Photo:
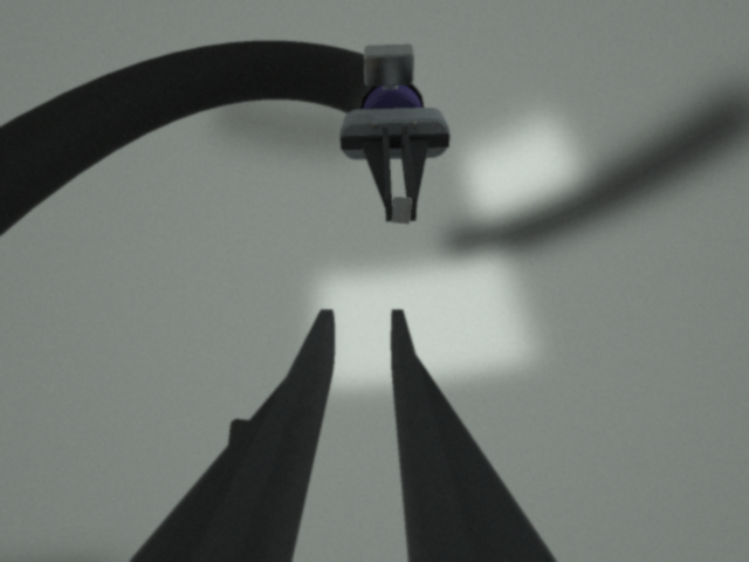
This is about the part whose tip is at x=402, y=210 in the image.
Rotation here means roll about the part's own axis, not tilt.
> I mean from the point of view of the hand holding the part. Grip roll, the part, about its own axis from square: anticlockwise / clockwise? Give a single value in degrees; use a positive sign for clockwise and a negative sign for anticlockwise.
-6

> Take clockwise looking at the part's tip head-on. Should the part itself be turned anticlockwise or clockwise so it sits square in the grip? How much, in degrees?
anticlockwise, 6 degrees

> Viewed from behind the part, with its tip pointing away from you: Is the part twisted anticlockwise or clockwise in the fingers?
anticlockwise
